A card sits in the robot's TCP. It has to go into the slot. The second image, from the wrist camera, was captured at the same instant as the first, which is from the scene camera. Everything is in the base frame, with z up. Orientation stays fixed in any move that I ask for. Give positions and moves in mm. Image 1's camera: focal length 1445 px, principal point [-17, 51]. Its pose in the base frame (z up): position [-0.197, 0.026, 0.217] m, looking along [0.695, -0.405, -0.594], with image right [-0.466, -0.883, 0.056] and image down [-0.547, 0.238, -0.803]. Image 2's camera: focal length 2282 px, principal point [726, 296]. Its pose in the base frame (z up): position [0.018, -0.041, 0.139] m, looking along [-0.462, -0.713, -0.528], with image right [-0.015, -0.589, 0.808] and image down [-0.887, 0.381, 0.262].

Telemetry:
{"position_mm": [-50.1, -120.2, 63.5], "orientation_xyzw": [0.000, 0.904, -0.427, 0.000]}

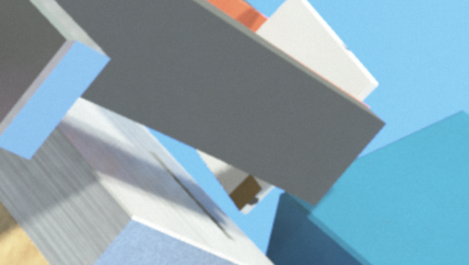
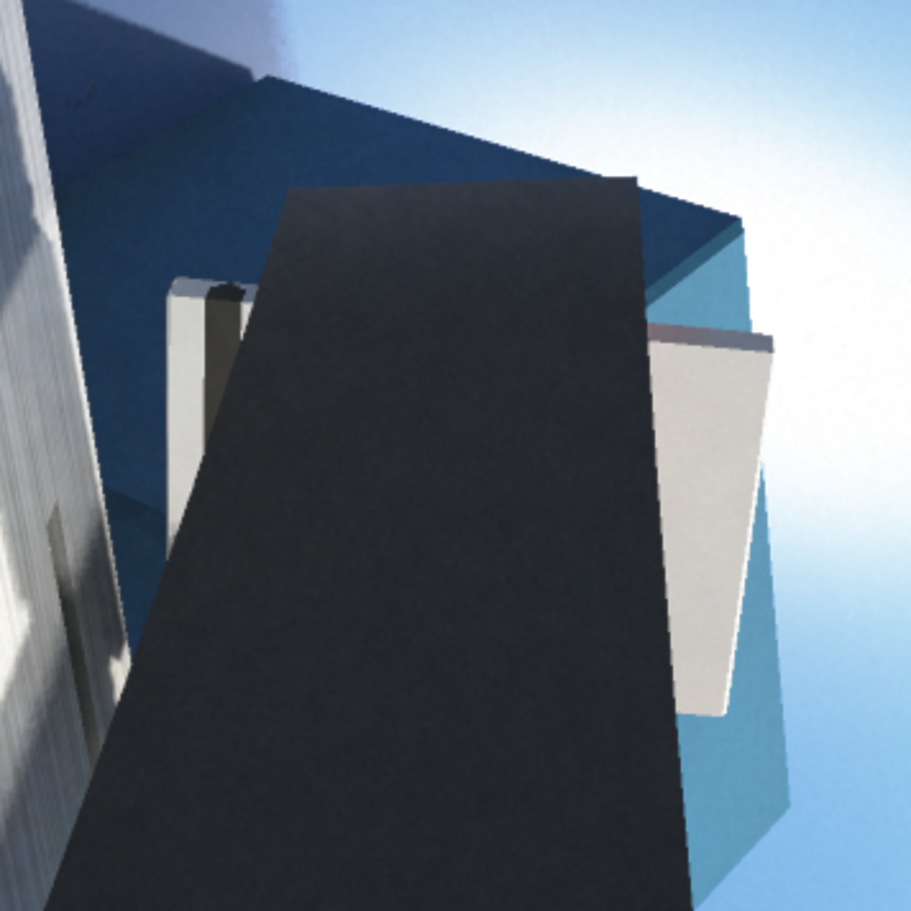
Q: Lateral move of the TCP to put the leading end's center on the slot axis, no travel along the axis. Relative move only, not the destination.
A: [-7.9, 7.5, 6.2]
